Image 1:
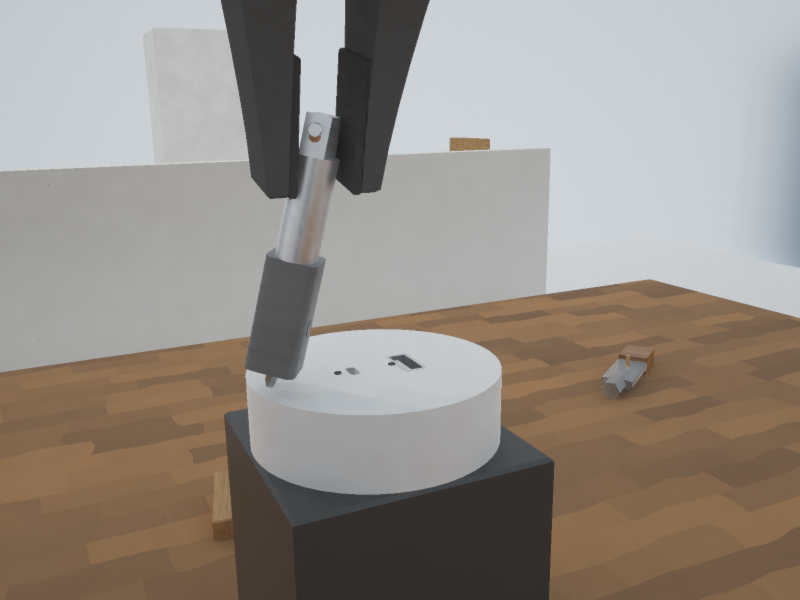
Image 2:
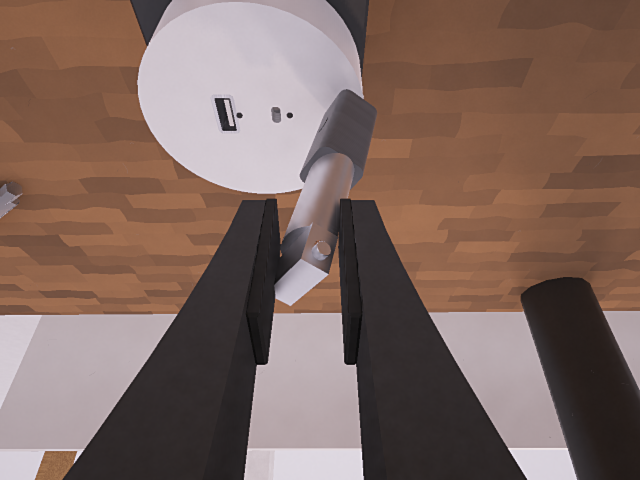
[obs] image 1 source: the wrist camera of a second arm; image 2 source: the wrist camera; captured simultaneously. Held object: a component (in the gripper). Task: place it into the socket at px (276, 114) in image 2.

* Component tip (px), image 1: [270, 384]
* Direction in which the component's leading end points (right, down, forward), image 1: [-0.23, 0.94, 0.25]
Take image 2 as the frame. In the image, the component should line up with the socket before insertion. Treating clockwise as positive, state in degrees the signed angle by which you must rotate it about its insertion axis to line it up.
-30.5°
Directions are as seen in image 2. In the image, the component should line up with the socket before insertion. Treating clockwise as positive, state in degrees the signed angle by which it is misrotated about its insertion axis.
+30.5°
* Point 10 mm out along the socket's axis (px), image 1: [351, 335]
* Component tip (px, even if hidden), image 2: [352, 107]
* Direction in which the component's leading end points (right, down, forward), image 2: [0.22, -0.72, 0.66]
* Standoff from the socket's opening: 1.6 mm
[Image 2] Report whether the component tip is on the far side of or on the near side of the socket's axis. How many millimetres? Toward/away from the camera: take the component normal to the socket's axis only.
Near side, 4.5 mm
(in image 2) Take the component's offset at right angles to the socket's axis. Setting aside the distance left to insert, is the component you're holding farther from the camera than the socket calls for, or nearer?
Nearer
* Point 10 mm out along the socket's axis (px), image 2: [274, 136]
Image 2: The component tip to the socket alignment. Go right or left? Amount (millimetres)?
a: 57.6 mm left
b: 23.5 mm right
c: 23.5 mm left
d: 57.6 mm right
c
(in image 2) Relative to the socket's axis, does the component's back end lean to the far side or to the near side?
Near side
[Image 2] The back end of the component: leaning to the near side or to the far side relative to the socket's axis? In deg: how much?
Near side, 6.6 degrees
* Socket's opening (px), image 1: [352, 371]
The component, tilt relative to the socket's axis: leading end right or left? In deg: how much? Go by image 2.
Right, 12.6 degrees
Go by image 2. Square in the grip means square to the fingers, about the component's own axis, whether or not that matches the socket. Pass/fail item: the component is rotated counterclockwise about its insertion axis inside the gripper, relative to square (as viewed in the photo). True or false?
False
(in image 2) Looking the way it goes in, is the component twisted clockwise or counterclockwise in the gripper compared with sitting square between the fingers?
It's twisted clockwise in the gripper.
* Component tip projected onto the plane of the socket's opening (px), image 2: [352, 104]
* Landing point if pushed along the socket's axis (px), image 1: [271, 390]
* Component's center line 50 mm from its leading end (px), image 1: [310, 189]
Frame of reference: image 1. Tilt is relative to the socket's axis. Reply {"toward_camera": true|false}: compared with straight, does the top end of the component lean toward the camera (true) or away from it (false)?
{"toward_camera": true}
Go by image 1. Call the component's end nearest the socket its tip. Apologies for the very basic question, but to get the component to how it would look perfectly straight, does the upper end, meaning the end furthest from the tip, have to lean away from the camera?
Yes
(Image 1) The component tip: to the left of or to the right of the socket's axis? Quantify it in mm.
Left, 21.3 mm
